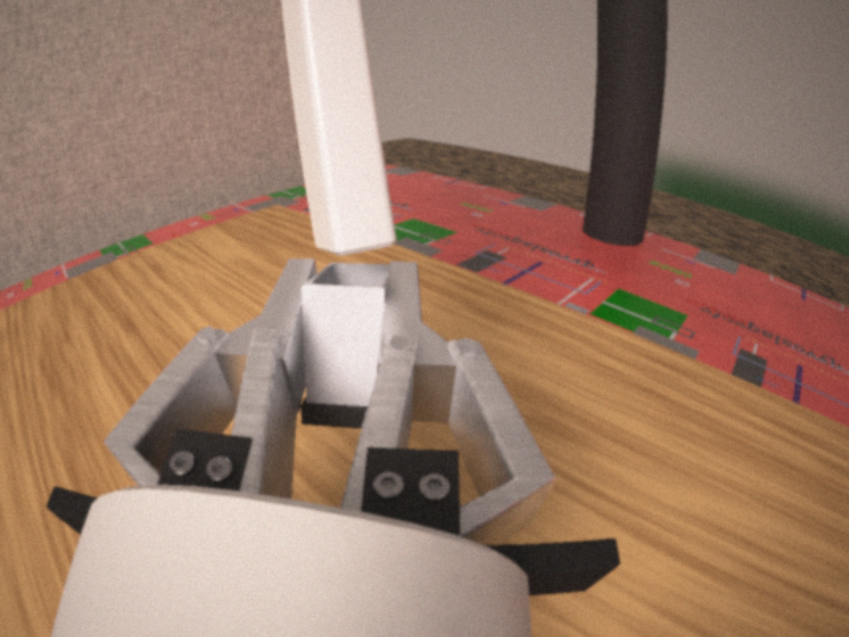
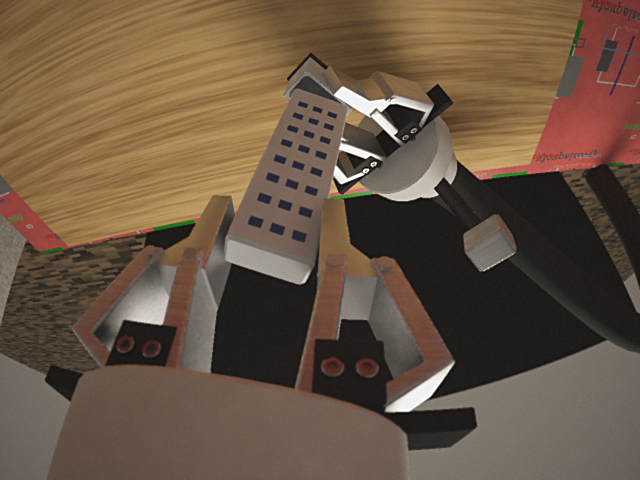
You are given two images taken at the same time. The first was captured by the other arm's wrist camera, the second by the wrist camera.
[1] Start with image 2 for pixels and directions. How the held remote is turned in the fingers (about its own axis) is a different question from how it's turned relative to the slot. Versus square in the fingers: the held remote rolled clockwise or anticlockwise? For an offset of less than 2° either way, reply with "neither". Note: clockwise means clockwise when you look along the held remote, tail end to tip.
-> clockwise
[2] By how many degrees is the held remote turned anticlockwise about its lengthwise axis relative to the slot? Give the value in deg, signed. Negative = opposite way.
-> +23
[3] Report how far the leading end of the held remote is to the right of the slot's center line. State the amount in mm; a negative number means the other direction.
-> +0.5
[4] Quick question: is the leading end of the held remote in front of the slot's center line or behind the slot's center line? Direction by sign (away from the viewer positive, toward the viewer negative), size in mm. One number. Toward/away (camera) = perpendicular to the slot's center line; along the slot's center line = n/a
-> +0.3
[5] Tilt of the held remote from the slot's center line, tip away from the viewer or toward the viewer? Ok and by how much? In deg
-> 9° toward
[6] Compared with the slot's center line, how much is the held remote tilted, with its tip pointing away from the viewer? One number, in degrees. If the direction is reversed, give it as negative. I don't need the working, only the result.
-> -9
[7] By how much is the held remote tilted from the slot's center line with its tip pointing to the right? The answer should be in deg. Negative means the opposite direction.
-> +6
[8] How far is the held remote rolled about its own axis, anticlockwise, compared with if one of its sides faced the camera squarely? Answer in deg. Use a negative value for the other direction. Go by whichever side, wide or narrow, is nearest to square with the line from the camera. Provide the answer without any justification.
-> -1
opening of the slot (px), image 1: (353, 273)
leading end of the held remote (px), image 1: (353, 247)
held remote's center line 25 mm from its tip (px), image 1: (339, 162)
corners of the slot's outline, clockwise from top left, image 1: (309, 284), (333, 263), (388, 265), (378, 286)
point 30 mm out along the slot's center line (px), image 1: (355, 170)
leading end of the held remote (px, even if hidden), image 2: (318, 107)
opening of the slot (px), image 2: (318, 102)
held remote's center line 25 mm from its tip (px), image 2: (310, 130)
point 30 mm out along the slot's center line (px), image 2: (315, 122)
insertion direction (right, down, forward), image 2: [0.04, -0.68, 0.73]
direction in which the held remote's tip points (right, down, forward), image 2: [0.16, -0.77, 0.62]
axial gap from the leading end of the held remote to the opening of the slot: 7.8 mm
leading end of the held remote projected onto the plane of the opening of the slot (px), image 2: (318, 102)
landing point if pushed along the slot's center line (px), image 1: (352, 273)
